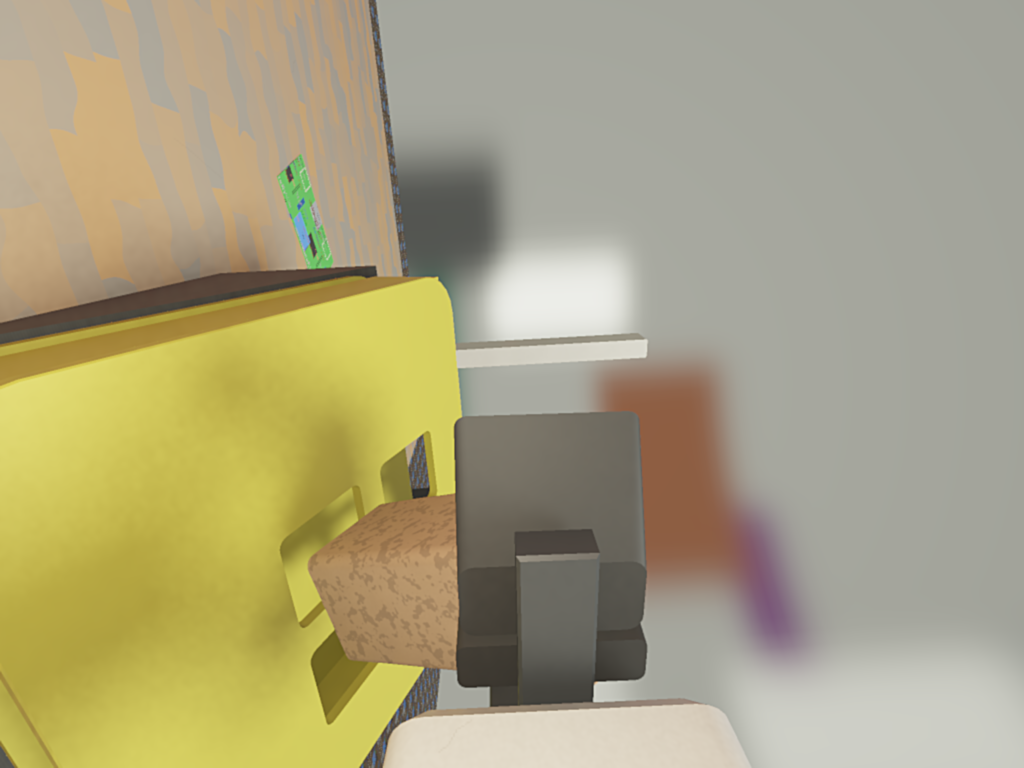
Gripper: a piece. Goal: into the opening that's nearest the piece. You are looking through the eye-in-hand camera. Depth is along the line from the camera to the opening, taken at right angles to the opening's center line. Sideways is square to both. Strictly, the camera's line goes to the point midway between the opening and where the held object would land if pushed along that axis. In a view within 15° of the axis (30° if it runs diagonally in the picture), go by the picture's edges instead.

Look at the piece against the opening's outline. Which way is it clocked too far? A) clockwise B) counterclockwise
A
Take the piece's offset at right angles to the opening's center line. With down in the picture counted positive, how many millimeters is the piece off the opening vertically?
3.0 mm
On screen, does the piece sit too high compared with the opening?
No
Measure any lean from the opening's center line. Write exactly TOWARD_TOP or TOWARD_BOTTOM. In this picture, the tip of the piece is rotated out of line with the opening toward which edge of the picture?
TOWARD_BOTTOM
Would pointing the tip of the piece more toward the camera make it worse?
No
